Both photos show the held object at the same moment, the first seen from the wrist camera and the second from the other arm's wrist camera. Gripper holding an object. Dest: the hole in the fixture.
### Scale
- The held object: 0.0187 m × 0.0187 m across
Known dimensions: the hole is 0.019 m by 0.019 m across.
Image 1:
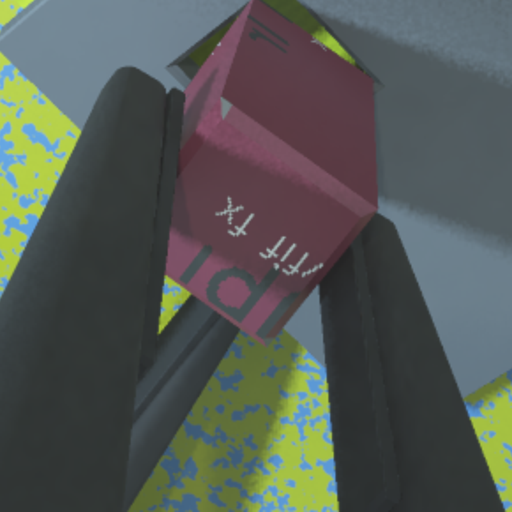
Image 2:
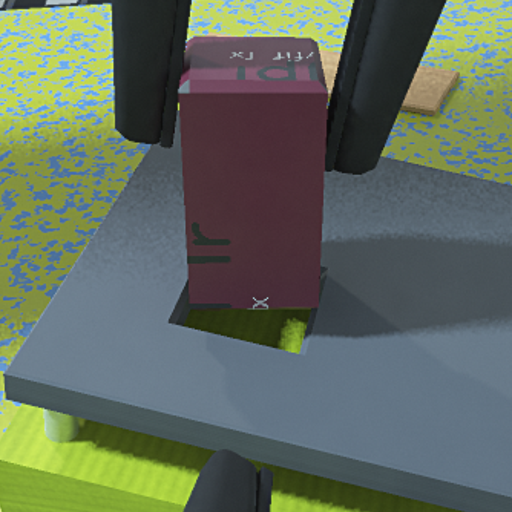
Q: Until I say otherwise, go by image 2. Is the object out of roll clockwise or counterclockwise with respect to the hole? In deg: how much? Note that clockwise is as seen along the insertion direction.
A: Counterclockwise, 14°

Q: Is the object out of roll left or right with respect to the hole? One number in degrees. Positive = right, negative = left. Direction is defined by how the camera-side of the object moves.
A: 14

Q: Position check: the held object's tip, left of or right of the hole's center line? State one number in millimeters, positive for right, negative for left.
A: 0

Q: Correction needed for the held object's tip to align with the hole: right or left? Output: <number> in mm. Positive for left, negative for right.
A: 0

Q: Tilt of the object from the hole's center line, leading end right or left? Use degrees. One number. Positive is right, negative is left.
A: 7

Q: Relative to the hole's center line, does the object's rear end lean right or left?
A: Left

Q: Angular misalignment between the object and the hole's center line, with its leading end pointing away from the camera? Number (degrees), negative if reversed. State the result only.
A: -6

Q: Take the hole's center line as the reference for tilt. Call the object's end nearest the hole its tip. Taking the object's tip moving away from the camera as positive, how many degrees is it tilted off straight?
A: -6°
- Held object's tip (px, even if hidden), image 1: (272, 88)
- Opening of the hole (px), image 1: (274, 77)
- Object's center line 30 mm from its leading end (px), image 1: (249, 201)
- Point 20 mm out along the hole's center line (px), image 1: (264, 166)
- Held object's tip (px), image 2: (253, 278)
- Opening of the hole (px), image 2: (252, 293)
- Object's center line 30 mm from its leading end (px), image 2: (253, 97)
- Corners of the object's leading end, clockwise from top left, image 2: (203, 250), (303, 249), (309, 308), (198, 310)
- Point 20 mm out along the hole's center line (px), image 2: (267, 190)
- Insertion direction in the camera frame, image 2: [-0.15, 0.78, 0.61]
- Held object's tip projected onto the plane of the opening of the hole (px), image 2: (251, 293)
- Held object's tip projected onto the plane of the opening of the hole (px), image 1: (274, 76)
